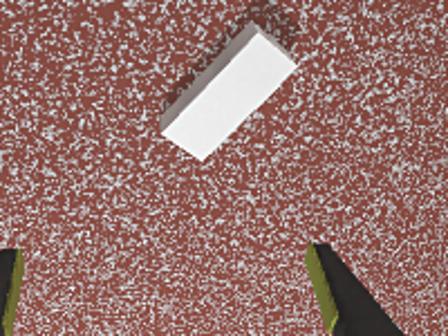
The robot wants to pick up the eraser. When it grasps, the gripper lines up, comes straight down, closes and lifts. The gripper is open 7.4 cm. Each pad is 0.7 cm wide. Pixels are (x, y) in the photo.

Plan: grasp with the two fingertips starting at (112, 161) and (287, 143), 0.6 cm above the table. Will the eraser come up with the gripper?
No
